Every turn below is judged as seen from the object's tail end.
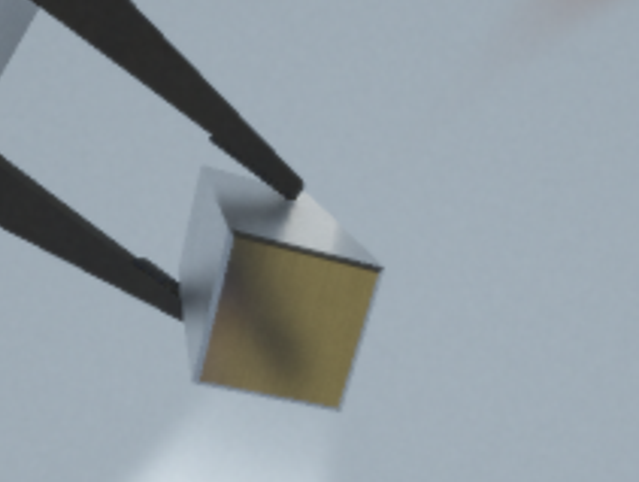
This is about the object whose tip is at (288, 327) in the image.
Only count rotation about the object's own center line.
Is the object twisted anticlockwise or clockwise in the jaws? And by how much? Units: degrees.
19 degrees clockwise

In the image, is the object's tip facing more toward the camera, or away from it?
toward

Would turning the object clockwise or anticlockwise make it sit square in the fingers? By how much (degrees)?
19 degrees anticlockwise
